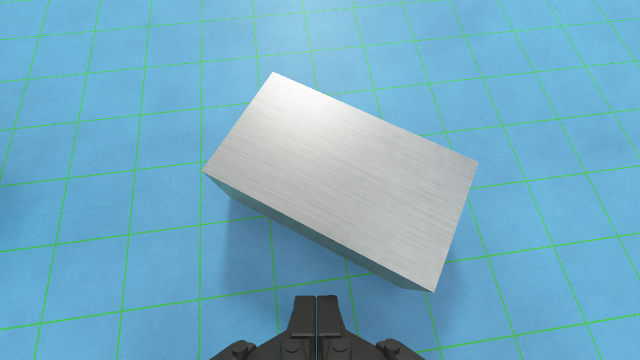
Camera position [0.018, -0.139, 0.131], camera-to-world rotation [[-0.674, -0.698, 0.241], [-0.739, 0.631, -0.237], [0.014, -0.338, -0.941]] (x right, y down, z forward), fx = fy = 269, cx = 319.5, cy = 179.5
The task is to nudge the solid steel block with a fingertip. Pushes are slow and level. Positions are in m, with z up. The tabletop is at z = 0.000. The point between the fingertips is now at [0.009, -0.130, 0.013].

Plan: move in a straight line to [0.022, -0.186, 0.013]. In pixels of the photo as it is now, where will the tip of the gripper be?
[386, 194]

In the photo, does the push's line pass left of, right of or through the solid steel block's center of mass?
Right of it

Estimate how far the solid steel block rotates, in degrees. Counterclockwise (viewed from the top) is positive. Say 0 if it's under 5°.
37
